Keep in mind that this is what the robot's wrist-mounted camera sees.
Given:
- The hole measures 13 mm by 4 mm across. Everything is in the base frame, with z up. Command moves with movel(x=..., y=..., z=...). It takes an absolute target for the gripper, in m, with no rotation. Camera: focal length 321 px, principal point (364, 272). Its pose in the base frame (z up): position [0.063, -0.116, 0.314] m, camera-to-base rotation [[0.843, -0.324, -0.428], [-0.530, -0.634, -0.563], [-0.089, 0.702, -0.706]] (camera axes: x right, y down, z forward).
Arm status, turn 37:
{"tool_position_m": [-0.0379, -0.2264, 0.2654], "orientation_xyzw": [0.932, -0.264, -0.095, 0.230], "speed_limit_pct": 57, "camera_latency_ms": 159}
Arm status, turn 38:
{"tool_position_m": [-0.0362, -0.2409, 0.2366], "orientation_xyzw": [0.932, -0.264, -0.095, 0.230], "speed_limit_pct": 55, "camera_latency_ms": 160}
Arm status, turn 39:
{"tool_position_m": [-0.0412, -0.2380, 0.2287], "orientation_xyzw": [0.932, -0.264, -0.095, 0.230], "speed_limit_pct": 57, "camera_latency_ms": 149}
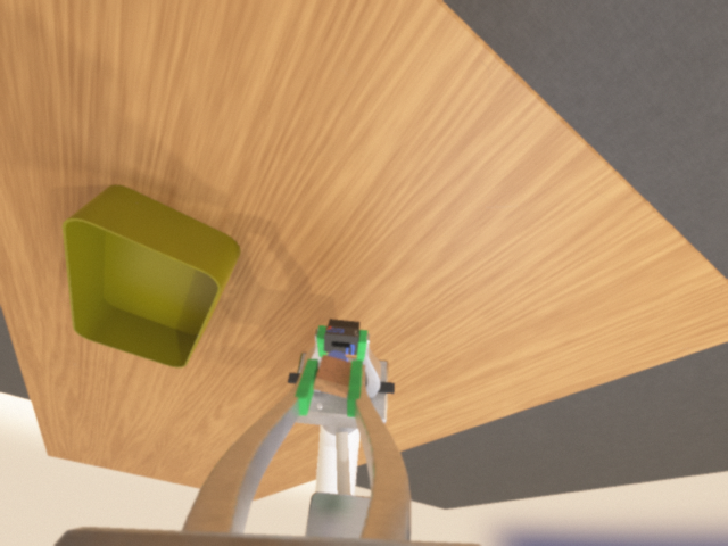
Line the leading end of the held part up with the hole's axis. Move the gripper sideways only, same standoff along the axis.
movel(x=-0.0438, y=-0.2417, z=0.2312)
